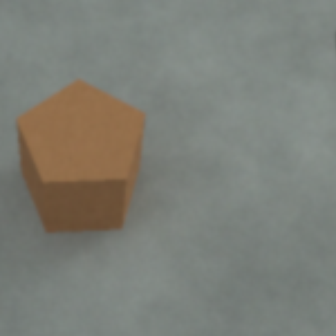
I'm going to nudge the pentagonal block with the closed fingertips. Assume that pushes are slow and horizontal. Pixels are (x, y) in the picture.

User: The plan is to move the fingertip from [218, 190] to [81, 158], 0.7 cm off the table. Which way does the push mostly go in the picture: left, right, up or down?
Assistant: left

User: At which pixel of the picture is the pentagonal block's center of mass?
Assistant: [81, 161]

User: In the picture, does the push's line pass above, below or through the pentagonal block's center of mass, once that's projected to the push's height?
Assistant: Above it

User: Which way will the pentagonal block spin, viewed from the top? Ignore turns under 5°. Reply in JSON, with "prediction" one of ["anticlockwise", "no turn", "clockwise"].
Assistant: {"prediction": "anticlockwise"}
